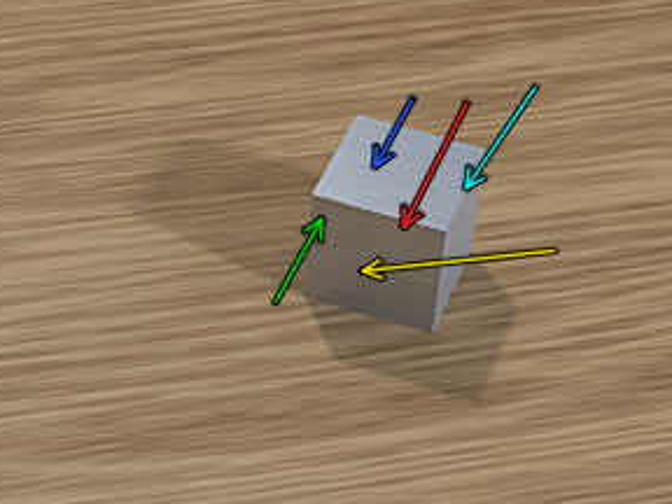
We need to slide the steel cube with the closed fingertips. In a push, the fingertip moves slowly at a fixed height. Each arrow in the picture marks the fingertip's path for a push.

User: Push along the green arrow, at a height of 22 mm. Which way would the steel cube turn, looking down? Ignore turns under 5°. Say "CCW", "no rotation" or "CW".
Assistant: CW
